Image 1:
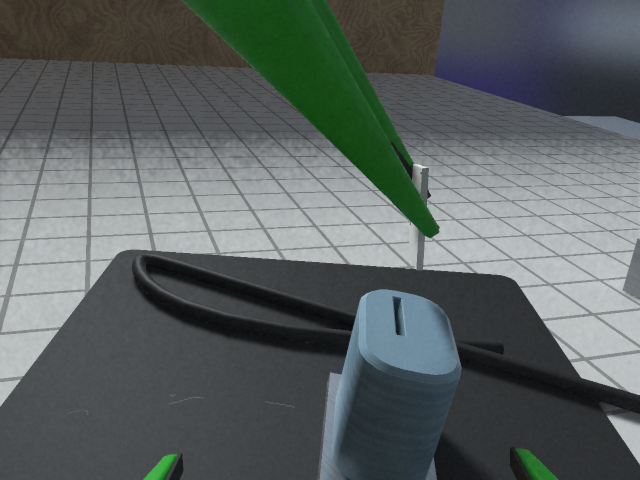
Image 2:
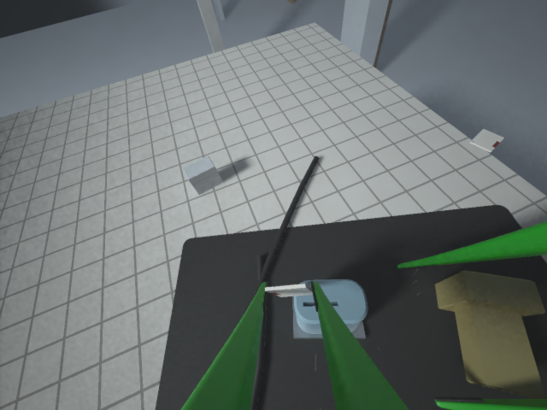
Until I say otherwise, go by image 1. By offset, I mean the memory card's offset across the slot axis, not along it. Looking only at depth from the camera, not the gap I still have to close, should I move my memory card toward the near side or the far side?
Toward the near side.
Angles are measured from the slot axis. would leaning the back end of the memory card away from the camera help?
no
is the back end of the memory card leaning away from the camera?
yes
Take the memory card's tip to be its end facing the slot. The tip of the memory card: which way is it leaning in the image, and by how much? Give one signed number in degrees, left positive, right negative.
-12.0°
